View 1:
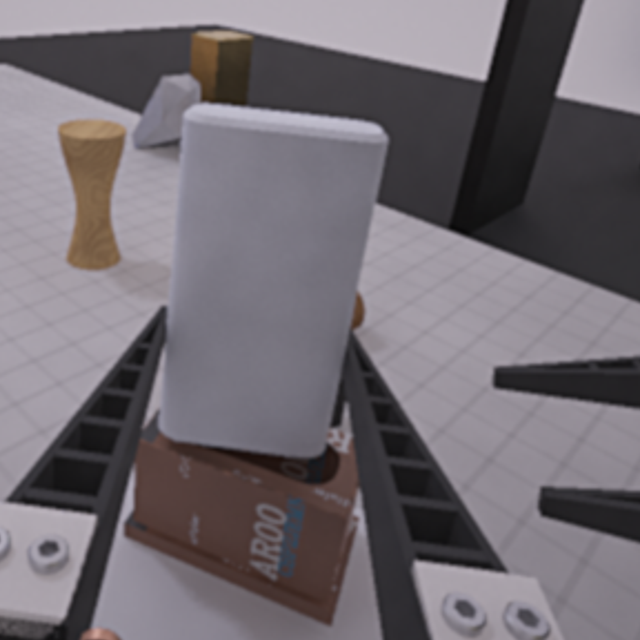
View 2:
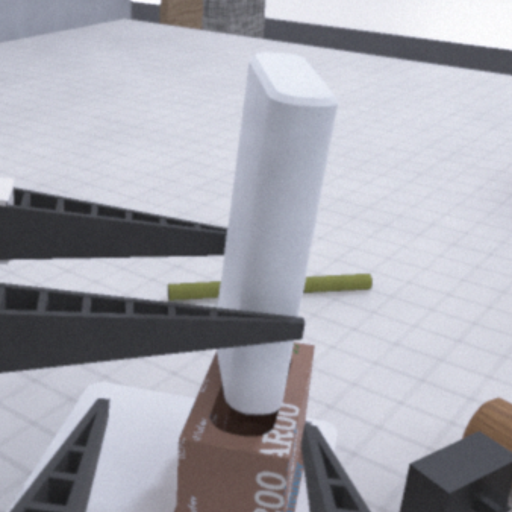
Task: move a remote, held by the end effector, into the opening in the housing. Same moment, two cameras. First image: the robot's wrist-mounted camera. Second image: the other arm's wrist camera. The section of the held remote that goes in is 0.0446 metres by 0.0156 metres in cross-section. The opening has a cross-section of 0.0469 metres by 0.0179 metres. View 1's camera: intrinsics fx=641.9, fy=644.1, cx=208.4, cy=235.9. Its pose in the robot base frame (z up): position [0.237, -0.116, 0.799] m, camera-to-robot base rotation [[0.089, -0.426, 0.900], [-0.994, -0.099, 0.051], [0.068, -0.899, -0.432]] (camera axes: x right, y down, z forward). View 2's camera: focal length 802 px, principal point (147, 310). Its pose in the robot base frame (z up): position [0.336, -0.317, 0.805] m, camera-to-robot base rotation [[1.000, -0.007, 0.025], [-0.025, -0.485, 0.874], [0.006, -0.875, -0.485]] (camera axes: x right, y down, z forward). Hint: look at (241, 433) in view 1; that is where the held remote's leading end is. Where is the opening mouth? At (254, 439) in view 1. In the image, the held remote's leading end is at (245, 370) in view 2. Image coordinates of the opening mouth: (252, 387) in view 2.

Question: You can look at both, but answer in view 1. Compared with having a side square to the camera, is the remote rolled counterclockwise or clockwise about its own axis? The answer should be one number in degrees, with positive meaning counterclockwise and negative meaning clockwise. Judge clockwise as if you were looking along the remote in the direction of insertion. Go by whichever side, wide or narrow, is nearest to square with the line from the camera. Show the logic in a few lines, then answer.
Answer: Across its tip, its midline runs from (164, 423) to (318, 443)
Square to the camera, that would run from (165, 420) to (318, 446)
So it's rolled about 3° counterclockwise
Answer: 3
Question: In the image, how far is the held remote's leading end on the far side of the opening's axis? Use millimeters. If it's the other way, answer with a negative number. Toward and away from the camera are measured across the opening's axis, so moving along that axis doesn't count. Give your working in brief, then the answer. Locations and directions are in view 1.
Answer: View 1: tip at (241, 433), opening at (254, 439)
View 2: tip at (245, 370), opening at (252, 387)
Let g be the gap along the axis, d the offset away from view 1's camera, and s the offset to the right in view 1
s ≈ -3.7 mm
In view 1 it looks 0.9 mm out along the axis: 0.74 g + 0.68 d + 0.01 s = 0.9
In view 2 it looks -2.6 mm across the axis (right is positive): 0.99 d + 0.13 s = -2.6
Solving: g = 3.2 mm, d = -2.1 mm
Answer: -2.1
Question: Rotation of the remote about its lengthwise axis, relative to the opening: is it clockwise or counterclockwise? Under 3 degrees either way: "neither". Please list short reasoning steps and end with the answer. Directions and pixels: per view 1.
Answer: Across its tip, its midline runs from (164, 423) to (318, 443)
Matched to the opening, that would run from (171, 408) to (316, 460)
So it's rolled about 18° counterclockwise
Answer: counterclockwise
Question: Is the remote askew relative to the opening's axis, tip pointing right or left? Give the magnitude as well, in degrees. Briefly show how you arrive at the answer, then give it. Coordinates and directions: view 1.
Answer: Tip at (241, 433)
50 mm back along its center line: (265, 265)
If it were straight, that would be at (260, 270)
The difference has a component of 4.1 px right
At about 4.22 px/mm, that's 4.1 / 4.22 = 1.0 mm
Its top leans asin(1.0 / 50) = 1° that way, so its tip points left
Answer: left, 1 degree
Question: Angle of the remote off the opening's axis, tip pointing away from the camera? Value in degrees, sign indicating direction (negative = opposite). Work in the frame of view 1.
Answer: -4
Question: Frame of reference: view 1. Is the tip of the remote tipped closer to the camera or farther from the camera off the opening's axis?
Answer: closer
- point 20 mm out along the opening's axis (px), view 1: (262, 380)
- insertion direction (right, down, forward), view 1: [-0.07, 0.90, 0.43]
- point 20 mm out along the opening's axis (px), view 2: (258, 327)
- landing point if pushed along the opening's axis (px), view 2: (244, 379)
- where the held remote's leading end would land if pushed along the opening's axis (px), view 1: (240, 442)
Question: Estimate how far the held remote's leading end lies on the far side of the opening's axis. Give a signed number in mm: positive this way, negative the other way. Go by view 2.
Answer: 3.4
